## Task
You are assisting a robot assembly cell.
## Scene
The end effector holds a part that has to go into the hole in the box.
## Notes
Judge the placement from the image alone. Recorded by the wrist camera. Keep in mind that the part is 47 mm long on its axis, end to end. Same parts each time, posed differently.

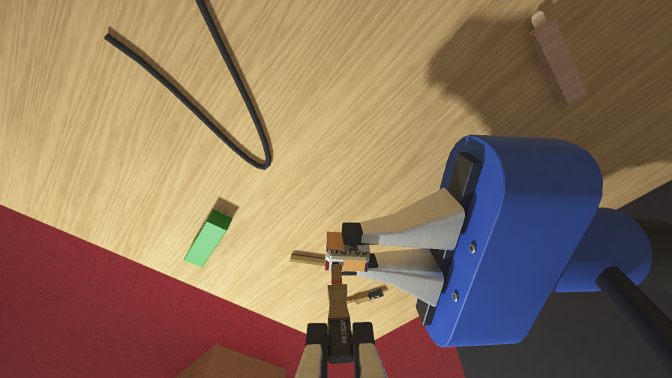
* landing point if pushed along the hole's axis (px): (335, 258)
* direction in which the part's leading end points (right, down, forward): [-0.04, -0.50, 0.87]

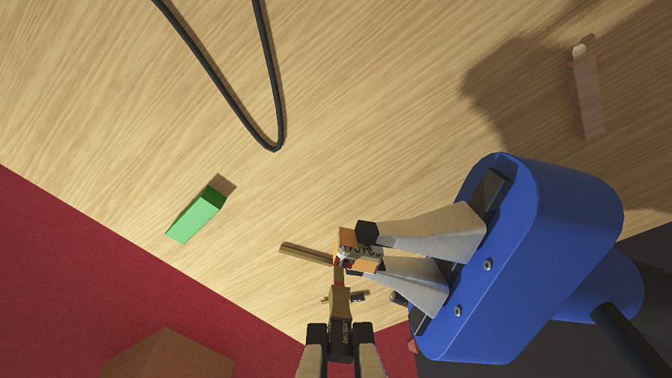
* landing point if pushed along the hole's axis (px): (338, 267)
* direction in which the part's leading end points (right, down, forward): [-0.01, -0.46, 0.89]

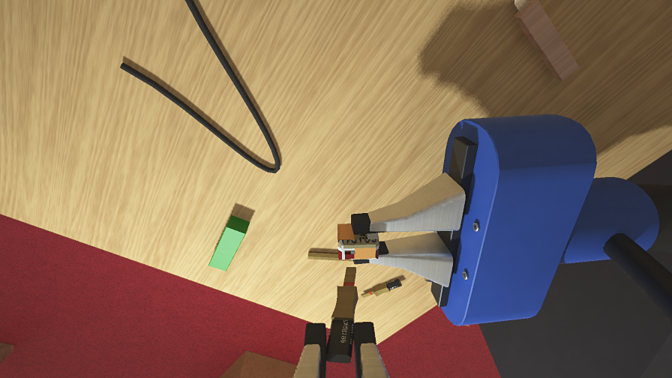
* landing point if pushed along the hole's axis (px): (349, 247)
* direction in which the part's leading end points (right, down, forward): [0.15, -0.45, 0.88]

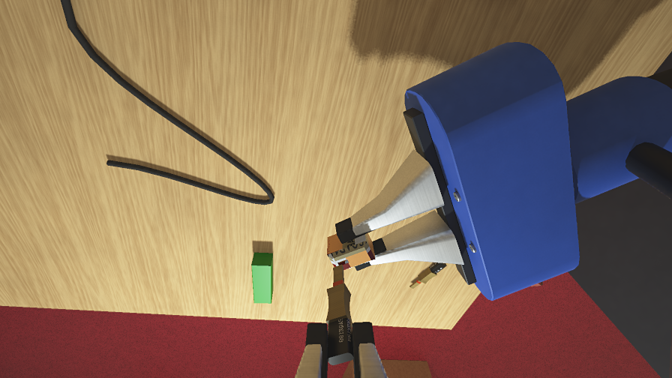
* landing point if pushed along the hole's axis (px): (338, 253)
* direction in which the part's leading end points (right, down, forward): [-0.01, -0.47, 0.88]

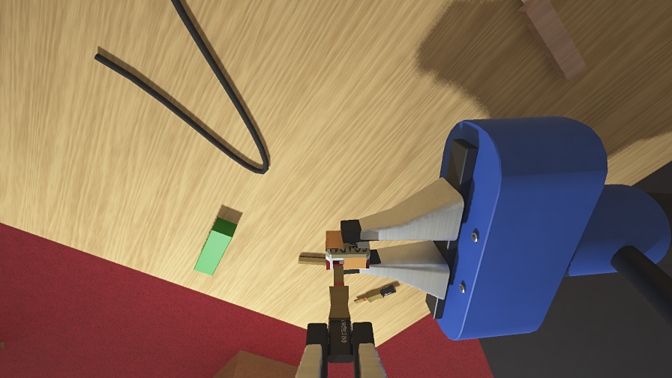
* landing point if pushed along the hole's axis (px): (338, 262)
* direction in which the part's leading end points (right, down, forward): [-0.01, -0.46, 0.89]

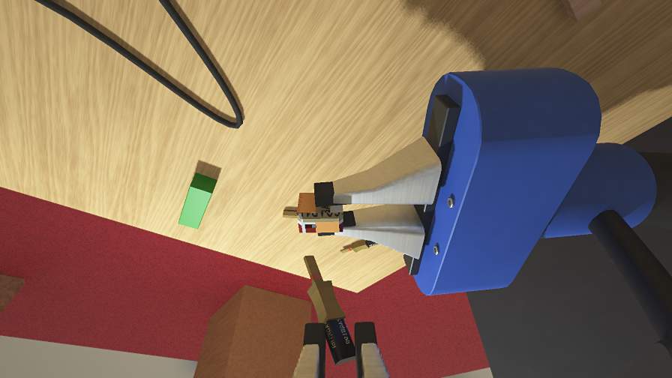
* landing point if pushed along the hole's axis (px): (310, 233)
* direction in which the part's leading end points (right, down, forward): [-0.37, -0.66, 0.65]
